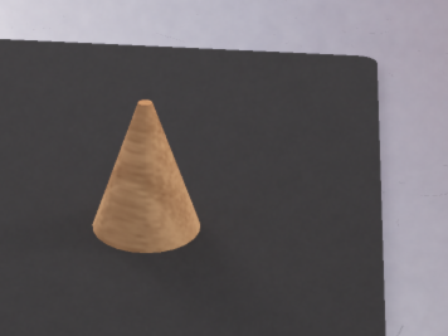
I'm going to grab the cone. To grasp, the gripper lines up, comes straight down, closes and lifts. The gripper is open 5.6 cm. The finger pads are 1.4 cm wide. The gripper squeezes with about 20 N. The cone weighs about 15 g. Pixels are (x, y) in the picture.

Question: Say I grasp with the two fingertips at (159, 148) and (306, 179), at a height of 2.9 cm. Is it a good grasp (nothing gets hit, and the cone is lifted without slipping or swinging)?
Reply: No.
